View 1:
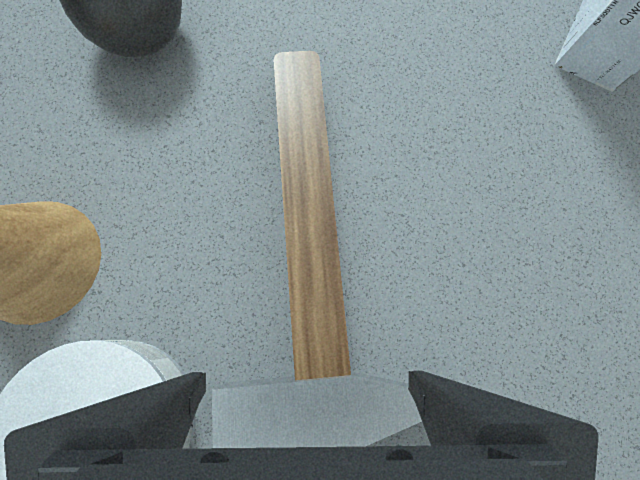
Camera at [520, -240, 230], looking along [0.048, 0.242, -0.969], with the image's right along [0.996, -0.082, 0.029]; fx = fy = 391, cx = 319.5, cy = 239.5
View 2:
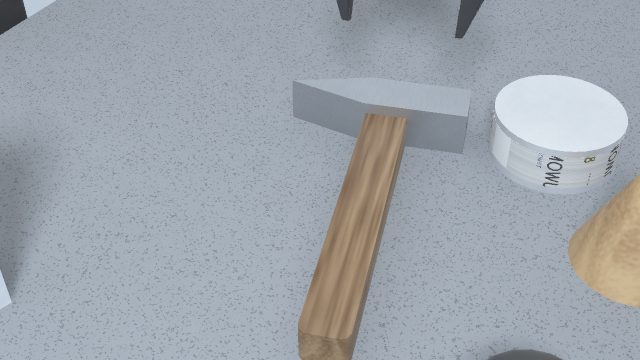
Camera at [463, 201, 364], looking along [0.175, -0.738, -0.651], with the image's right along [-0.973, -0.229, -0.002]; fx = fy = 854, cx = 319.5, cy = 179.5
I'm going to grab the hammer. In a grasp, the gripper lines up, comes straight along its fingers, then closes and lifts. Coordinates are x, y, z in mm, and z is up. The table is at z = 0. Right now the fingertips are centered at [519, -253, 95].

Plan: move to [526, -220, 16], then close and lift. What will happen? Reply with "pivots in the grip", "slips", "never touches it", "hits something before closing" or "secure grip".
pivots in the grip

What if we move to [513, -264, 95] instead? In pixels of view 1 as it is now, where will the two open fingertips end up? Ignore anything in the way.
[185, 419] and [392, 417]

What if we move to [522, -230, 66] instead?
[230, 312] and [389, 311]

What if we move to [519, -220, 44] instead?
[232, 294] and [372, 294]

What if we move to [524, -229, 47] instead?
[242, 313] and [385, 313]

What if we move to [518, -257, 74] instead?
[215, 386] and [391, 384]

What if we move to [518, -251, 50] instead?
[229, 364] and [379, 363]

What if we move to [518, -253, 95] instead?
[202, 382] and [404, 380]
